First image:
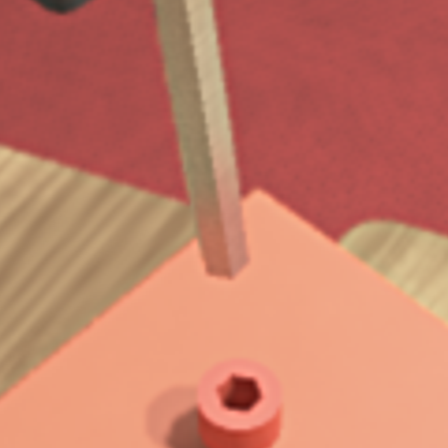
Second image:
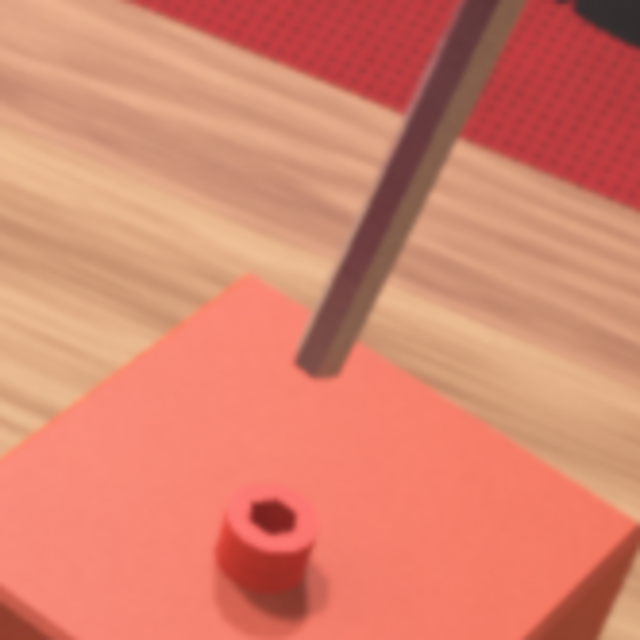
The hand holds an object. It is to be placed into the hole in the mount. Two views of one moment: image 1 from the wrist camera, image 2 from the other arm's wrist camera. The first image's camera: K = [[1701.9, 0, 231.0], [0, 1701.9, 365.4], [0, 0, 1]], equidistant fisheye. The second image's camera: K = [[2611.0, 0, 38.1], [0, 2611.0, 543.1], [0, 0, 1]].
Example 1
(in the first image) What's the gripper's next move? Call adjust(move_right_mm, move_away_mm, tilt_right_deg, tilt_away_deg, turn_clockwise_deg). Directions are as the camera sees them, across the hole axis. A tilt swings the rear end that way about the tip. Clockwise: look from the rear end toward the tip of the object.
adjust(1.4, -0.8, 5, 5, 0)
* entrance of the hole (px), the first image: [239, 393]
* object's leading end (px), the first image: [225, 260]
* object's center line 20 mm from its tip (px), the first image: [203, 134]
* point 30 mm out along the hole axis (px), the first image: [240, 211]
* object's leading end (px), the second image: [316, 363]
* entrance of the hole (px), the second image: [273, 517]
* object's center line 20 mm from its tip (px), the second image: [392, 207]
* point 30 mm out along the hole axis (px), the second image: [344, 283]
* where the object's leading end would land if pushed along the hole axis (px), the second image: [266, 527]
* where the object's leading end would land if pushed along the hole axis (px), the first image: [226, 387]

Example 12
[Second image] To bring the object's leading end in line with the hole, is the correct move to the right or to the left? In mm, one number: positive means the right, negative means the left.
0
